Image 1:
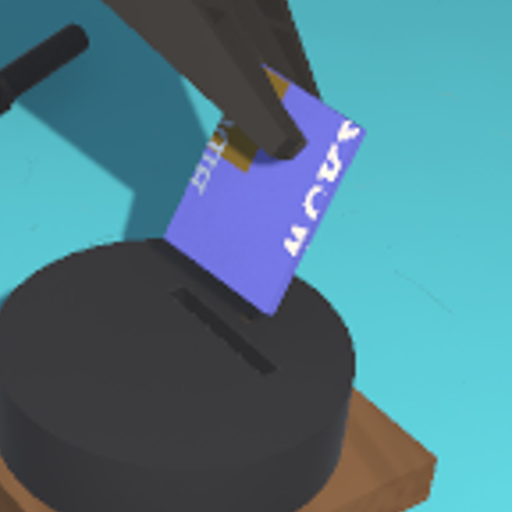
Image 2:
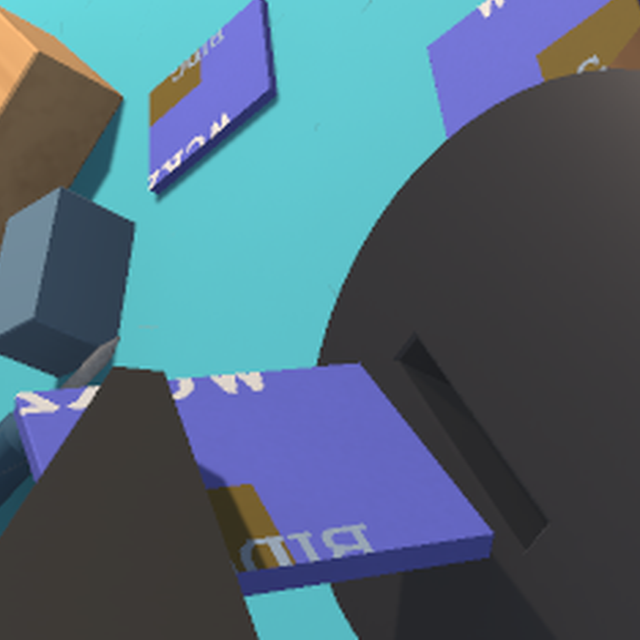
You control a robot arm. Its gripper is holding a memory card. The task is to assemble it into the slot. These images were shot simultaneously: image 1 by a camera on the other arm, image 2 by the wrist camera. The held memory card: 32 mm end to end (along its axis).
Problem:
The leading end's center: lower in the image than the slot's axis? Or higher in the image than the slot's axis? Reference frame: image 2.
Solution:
Lower

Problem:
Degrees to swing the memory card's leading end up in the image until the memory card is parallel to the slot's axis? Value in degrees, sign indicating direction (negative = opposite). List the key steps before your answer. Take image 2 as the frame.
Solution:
Leading end at x=419, y=450
10 mm back along its center line: x=311, y=463
If it were straight, that would be at x=334, y=413
The difference has a component of 56.3 px down in the image
At about 12.94 px/mm, that's 56.3 / 12.94 = 4.4 mm
Its rear end leans asin(4.4 / 10) = 26° that way, so its leading end points up in the image
Answer: -26

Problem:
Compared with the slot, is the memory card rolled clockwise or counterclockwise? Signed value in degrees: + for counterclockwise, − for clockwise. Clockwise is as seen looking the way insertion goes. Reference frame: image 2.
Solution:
6

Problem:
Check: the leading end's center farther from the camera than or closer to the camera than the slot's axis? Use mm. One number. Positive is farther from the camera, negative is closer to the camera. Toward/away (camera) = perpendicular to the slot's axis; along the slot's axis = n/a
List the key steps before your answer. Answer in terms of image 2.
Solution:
Image 2: leading end at x=419, y=450, slot at x=463, y=432
Image 1: leading end at x=217, y=276, slot at x=222, y=328
Let g be the gap along the axis, d the offset away from image 2's camera, and s the offset downward in image 2
s ≈ 2.9 mm
In image 2 it looks 2.8 mm out along the axis: 0.71 g + 0.7 d - 0.01 s = 2.8
In image 1 it looks 8.1 mm out along the axis: 0.79 g - 0.25 d + 0.56 s = 8.1
Solving: g = 7.2 mm, d = -3.2 mm
Answer: -3.2

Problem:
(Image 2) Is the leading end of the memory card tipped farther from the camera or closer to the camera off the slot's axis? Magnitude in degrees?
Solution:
11° closer

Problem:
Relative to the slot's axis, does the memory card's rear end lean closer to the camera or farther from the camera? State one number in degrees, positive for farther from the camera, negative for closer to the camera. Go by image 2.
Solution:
11
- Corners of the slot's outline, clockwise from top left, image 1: x=169, y=290, x=184, y=284, x=278, y=367, x=263, y=374
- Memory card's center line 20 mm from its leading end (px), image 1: x=272, y=163
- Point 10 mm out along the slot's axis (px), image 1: x=227, y=277
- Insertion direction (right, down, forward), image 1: [-0.09, 0.75, 0.66]
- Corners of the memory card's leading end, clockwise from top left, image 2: x=361, y=362, x=496, y=533, x=491, y=557, x=357, y=382
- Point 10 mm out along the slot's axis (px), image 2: x=385, y=397
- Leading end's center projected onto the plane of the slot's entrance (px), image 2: x=476, y=475
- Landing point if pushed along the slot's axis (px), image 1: x=213, y=312

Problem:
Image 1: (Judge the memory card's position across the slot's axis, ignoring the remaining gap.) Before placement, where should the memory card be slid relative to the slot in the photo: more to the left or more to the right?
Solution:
It should be slid more to the right.
